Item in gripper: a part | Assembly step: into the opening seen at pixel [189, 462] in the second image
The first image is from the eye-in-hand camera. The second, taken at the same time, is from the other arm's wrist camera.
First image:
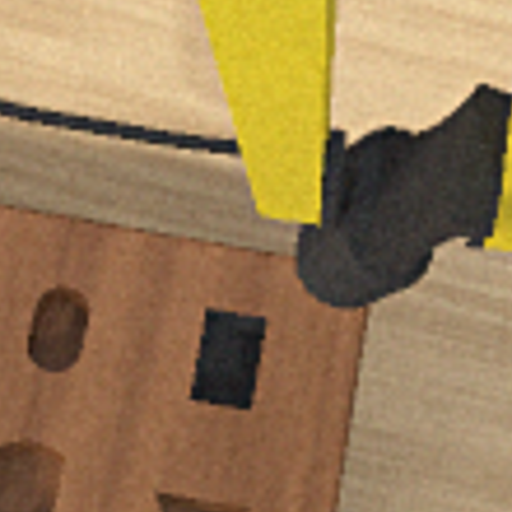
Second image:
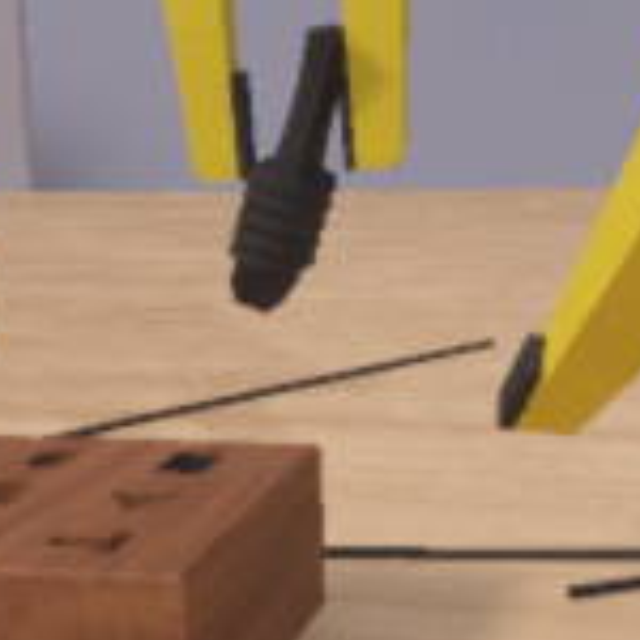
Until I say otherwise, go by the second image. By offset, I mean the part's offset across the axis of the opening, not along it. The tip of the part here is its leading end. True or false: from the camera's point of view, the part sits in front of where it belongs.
False
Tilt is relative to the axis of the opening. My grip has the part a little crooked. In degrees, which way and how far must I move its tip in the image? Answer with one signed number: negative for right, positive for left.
-17°
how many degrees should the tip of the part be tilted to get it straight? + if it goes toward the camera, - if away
+9°
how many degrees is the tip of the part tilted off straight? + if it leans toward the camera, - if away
-9°
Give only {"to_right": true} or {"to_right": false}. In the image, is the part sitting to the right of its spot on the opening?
{"to_right": true}
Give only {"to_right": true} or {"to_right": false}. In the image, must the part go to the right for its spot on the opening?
{"to_right": false}
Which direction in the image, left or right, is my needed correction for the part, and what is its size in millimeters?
Left, 10.9 mm
